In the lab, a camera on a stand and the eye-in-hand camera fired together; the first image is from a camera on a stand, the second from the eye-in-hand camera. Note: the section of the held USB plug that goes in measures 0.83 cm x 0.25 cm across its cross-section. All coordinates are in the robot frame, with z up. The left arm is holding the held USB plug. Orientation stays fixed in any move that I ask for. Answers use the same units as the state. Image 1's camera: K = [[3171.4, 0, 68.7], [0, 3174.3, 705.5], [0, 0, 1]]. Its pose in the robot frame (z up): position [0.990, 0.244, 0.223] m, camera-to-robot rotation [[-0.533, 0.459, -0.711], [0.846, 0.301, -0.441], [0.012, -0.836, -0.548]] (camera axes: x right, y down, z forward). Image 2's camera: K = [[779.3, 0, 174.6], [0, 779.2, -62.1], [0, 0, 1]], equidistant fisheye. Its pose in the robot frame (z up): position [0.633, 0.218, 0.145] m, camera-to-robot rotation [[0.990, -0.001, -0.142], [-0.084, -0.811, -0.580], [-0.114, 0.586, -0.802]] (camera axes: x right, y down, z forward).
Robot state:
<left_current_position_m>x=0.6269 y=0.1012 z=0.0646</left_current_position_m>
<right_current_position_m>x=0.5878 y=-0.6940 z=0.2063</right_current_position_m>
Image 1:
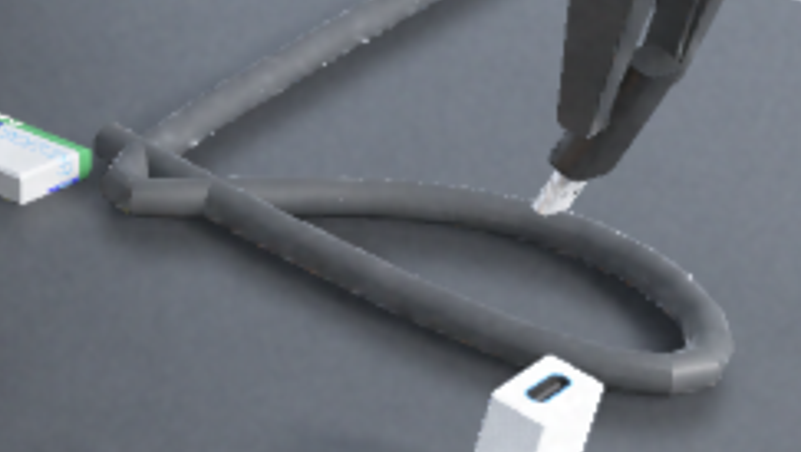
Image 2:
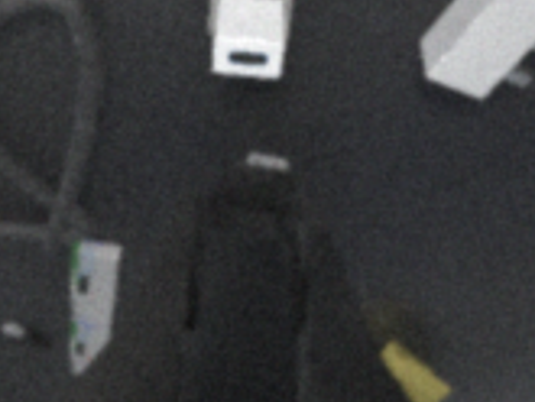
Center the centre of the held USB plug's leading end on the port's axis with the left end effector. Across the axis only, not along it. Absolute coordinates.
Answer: x=0.6220 y=0.1071 z=0.0635
